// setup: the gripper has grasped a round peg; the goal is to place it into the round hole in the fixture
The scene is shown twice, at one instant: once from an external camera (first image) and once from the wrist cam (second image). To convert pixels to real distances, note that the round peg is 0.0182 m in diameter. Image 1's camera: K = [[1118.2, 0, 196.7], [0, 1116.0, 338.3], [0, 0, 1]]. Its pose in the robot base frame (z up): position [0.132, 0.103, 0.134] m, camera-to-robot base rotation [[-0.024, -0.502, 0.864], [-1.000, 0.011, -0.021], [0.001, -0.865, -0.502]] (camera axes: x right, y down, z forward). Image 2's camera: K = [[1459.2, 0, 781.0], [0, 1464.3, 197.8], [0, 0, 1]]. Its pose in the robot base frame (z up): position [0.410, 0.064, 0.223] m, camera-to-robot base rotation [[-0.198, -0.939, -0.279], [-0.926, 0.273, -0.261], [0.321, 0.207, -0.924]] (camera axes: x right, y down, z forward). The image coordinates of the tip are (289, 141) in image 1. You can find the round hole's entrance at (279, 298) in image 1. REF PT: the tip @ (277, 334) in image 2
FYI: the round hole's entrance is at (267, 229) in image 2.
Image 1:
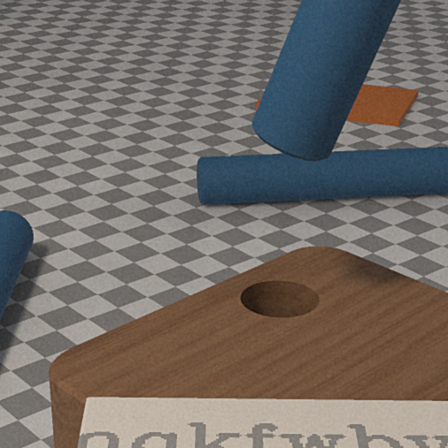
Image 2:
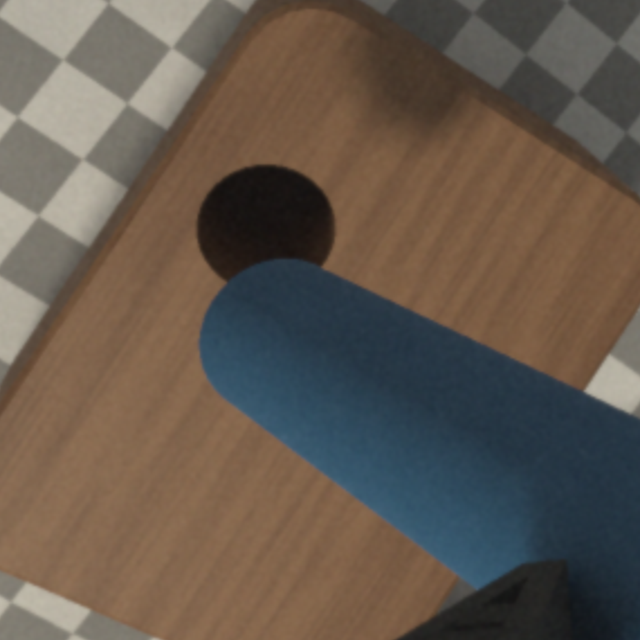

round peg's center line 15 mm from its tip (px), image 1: (317, 77)
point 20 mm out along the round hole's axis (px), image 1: (283, 220)
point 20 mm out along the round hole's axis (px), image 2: (266, 264)
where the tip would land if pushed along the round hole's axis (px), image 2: (276, 251)
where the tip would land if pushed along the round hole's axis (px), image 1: (282, 305)

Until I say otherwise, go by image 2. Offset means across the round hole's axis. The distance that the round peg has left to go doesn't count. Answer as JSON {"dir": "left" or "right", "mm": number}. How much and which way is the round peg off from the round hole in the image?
{"dir": "right", "mm": 1.0}

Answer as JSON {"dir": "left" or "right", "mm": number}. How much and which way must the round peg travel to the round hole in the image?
{"dir": "left", "mm": 1.0}

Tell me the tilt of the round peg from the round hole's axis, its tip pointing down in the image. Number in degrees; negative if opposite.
1.6

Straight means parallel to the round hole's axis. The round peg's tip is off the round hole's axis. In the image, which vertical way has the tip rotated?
Down

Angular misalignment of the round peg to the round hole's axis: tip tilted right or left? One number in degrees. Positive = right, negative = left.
-19.9

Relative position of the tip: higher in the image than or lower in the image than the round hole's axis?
lower

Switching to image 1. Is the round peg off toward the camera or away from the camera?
toward the camera

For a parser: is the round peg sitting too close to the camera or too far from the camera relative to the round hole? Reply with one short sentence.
It is too close to the camera.
